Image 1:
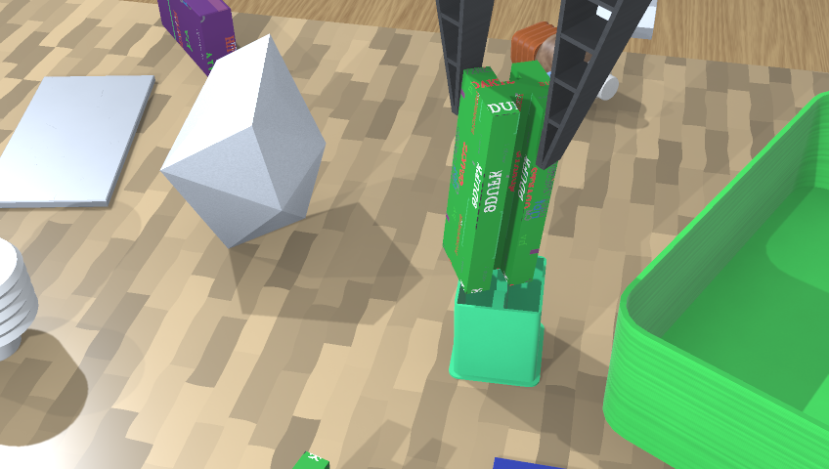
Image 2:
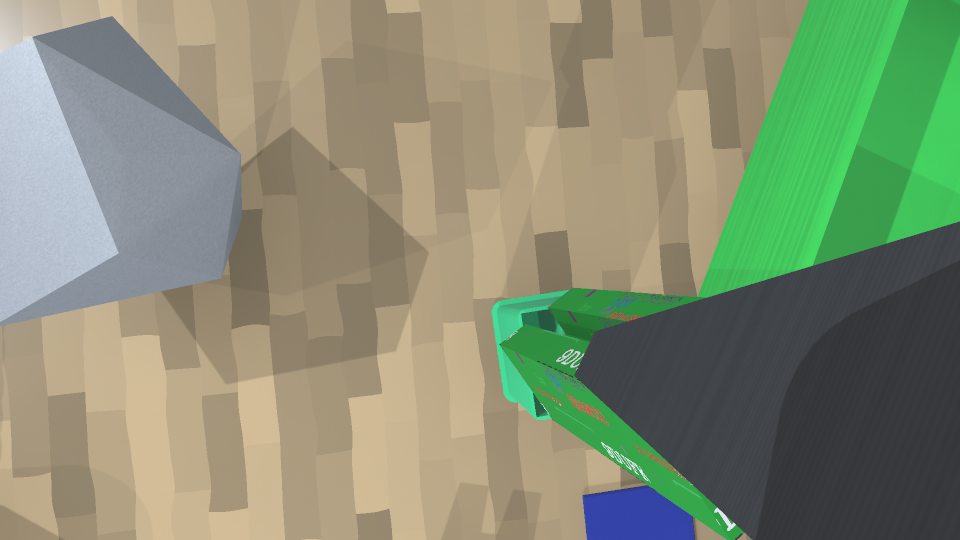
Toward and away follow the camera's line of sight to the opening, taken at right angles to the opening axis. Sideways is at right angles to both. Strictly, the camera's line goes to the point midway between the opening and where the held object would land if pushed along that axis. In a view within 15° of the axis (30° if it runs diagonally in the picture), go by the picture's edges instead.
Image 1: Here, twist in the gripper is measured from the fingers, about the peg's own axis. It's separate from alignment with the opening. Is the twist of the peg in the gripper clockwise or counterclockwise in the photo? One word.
clockwise
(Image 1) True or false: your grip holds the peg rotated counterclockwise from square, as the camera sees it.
False
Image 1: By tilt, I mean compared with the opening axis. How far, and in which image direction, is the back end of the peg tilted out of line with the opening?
5° to the right
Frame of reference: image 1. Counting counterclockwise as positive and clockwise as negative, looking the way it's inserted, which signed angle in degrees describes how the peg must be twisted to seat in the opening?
-27°
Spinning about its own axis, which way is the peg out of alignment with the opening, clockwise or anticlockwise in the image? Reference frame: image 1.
It's out anticlockwise.
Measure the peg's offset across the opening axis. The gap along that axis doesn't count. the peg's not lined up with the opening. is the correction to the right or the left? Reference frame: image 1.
to the right
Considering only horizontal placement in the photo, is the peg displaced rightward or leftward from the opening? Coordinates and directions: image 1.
It's displaced leftward.
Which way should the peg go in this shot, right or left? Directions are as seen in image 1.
It should go right.
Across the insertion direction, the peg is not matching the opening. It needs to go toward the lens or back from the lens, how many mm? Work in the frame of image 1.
Toward the lens, 3 mm.
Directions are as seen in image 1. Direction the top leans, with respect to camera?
Toward the camera.
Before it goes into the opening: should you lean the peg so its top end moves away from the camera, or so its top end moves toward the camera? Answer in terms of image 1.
away
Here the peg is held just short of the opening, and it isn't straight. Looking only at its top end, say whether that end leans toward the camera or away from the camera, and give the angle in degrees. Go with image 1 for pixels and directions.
Toward the camera, 3°
